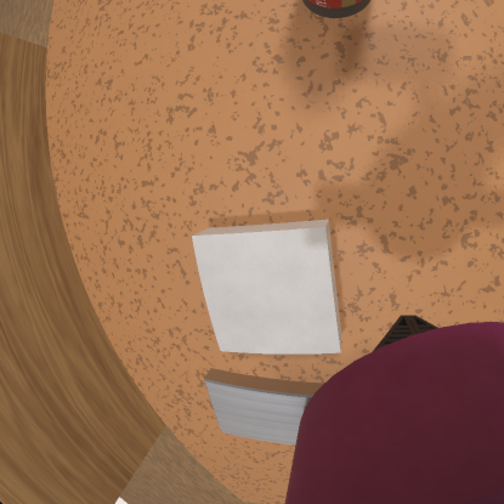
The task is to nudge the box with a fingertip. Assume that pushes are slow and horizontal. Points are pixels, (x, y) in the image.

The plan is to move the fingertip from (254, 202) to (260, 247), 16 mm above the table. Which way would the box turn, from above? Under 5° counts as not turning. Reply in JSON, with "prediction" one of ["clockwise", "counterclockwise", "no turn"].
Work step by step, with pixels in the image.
In the image, it goes mostly down.
The center of mass is at (269, 291).
The push's line passes through the center of mass.
Pushing down, through the center of mass, slides it with almost no turn.
Answer: {"prediction": "no turn"}
